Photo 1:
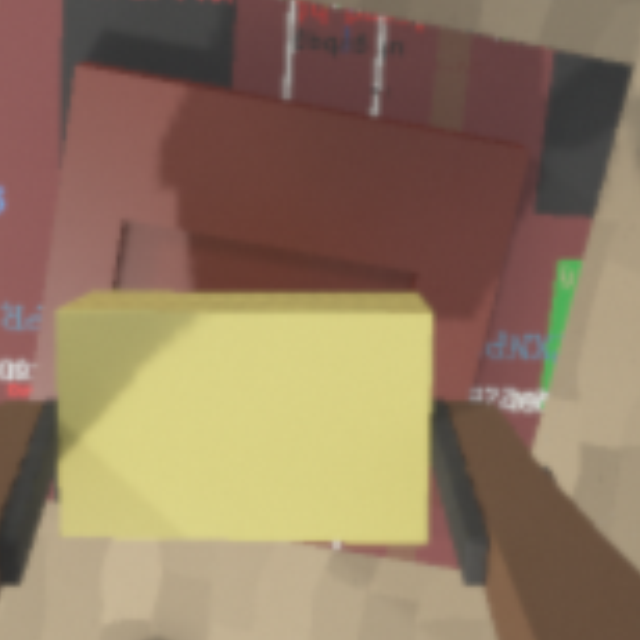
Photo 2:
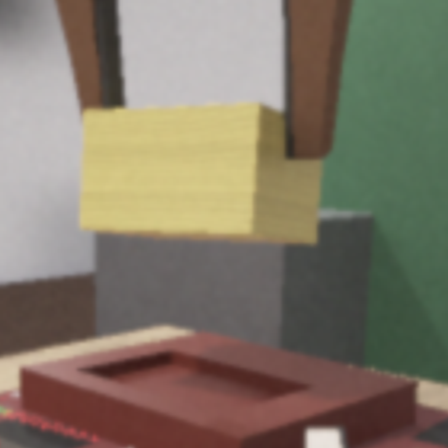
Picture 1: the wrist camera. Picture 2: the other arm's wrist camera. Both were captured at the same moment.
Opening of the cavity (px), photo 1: (253, 339)
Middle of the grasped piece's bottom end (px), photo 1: (254, 392)
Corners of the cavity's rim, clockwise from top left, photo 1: (122, 219), (418, 272), (377, 452), (94, 403)
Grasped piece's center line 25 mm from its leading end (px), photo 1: (243, 426)
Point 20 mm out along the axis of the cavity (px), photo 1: (253, 373)
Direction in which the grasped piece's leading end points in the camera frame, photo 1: [0.05, -0.16, 0.99]
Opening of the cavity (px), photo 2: (192, 377)
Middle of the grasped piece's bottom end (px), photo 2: (198, 236)
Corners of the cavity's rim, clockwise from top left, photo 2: (73, 369), (171, 349), (316, 386), (220, 414)
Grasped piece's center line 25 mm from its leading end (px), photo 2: (204, 123)
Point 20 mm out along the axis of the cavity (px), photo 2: (194, 294)
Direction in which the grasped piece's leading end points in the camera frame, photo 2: [-0.06, 0.99, 0.13]
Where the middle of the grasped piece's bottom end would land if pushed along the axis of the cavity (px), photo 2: (195, 377)
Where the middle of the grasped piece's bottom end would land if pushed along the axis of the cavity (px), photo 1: (254, 332)
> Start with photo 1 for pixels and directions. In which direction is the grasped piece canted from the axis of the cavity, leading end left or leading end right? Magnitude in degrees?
Right, 3°
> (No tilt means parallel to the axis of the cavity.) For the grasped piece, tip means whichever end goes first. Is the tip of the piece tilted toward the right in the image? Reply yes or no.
yes
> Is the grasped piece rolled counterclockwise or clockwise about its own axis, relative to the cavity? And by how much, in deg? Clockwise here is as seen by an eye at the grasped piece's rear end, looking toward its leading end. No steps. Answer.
Counterclockwise, 10°
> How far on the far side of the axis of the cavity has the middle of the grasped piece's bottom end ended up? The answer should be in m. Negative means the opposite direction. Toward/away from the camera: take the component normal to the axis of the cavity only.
-0.001
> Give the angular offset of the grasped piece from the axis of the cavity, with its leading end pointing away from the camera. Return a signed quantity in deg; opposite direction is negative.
8
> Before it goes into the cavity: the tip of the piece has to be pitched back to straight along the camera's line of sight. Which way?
Toward the lens
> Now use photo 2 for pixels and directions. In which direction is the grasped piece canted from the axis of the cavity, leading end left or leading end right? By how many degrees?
Left, 2°
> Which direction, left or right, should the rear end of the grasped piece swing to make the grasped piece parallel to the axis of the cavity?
Left
